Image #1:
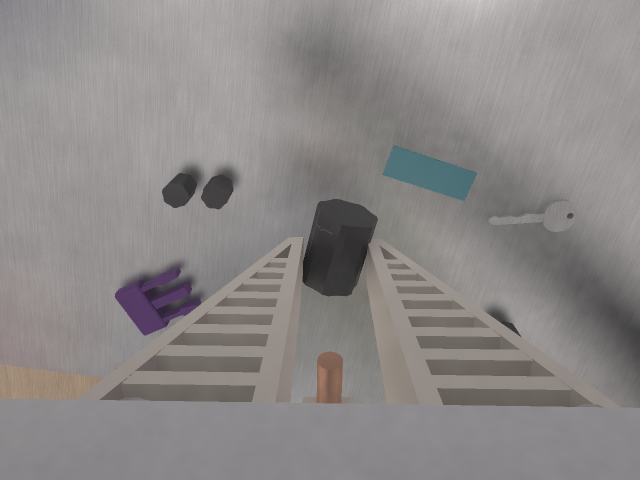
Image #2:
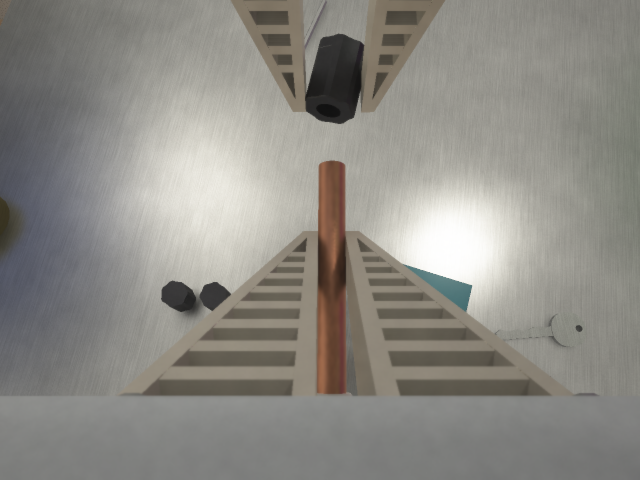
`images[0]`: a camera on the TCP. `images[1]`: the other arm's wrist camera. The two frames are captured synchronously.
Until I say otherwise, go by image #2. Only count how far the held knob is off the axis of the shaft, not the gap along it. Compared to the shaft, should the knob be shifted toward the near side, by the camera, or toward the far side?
Toward the near side, 7.7 mm.
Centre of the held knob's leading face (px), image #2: (328,110)
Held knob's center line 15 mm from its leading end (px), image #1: (342,230)
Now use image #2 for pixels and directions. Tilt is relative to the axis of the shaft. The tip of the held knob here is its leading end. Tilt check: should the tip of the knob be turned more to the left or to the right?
right
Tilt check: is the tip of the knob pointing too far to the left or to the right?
left
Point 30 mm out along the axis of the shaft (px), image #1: (333,262)
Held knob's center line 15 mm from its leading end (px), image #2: (339,65)
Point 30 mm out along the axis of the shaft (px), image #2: (332,64)
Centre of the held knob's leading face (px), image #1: (328,280)
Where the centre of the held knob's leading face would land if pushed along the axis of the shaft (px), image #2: (328,176)
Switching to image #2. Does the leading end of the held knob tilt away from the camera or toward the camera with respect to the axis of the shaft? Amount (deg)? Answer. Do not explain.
0 degrees
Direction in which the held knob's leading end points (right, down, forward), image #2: [-0.22, 0.95, -0.23]
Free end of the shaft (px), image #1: (330,360)
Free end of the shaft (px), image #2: (331,165)
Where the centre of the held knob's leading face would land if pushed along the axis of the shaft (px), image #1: (326,341)
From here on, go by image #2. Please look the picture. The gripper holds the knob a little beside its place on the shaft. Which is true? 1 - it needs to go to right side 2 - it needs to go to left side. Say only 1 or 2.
1
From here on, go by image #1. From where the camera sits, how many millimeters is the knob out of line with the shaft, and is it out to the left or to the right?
1.1 mm, to the left
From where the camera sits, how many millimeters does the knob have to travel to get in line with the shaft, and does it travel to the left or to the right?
1.1 mm, to the right
